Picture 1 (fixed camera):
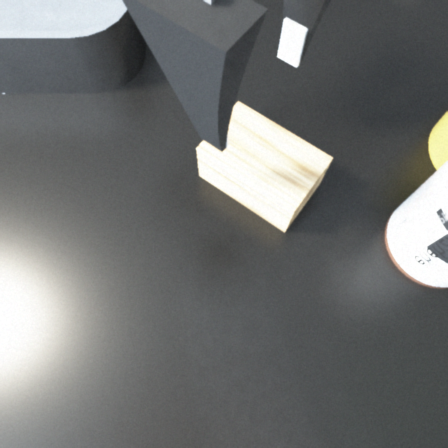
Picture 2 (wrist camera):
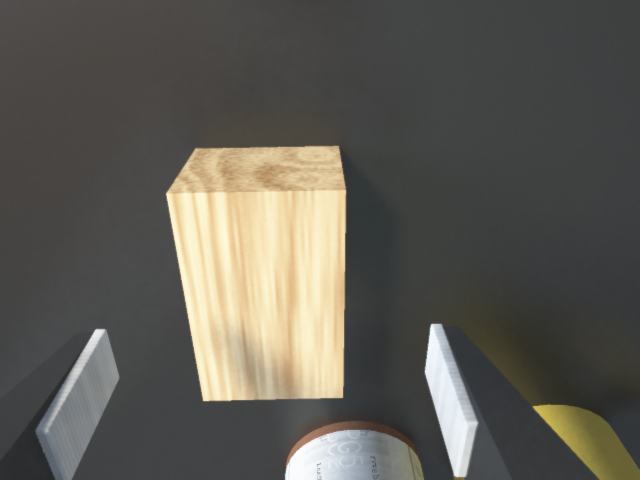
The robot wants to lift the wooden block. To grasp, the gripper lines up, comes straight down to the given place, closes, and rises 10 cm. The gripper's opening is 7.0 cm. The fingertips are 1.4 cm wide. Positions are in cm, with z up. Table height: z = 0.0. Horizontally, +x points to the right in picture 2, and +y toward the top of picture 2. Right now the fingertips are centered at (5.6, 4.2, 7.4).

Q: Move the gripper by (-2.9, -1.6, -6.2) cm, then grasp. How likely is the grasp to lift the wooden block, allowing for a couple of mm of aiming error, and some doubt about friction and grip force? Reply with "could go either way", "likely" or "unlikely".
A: unlikely

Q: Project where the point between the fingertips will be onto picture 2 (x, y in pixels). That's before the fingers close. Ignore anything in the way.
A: (202, 265)

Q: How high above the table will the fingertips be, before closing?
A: 1.2 cm

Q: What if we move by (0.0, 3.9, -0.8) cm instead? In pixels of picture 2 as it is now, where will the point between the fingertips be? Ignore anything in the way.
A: (264, 173)

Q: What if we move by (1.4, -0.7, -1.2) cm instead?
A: (332, 338)

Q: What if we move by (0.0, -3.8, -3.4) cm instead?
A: (284, 369)

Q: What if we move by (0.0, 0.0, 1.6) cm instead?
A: (265, 408)

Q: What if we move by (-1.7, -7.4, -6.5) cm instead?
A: (249, 382)

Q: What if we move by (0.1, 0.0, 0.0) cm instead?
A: (275, 350)

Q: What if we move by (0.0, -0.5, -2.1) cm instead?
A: (277, 313)

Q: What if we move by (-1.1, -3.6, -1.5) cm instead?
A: (243, 411)
